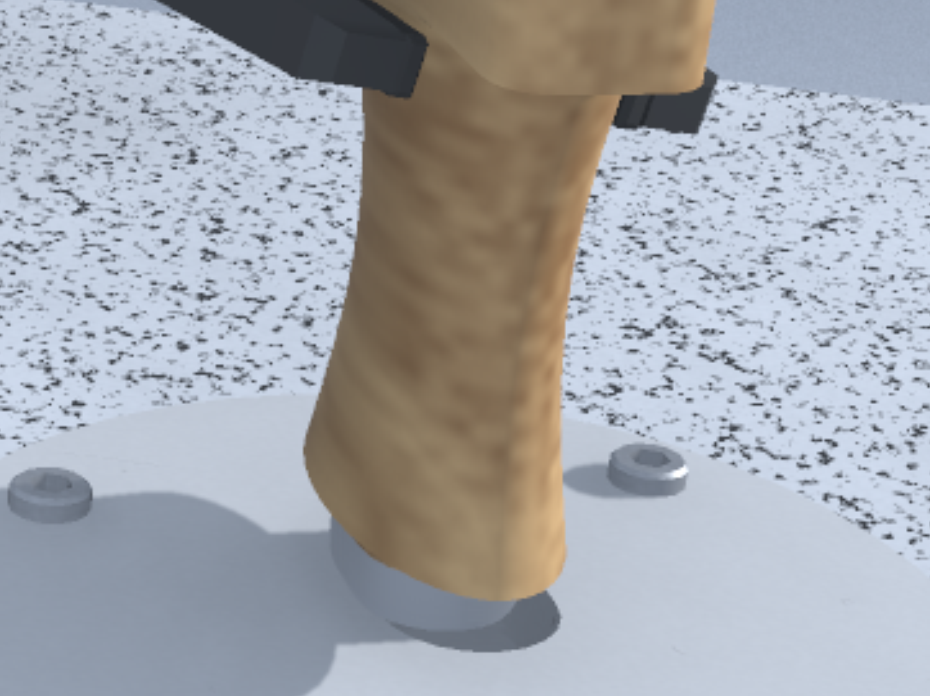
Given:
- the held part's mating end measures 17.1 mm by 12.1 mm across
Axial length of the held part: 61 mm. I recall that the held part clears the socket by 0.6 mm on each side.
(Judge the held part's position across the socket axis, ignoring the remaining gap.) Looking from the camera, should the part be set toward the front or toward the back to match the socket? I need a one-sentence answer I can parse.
It should be set toward the front.

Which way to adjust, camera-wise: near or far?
Near.

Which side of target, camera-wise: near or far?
Far.

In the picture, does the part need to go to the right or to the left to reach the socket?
It needs to go to the right.

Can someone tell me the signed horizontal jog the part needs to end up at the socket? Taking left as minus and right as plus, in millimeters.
+2.6 mm

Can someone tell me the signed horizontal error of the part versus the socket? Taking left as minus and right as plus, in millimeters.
-2.6 mm

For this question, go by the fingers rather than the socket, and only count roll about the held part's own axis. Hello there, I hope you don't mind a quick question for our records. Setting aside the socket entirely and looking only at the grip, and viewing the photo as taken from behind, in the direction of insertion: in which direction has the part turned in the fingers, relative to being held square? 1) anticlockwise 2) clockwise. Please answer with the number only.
2
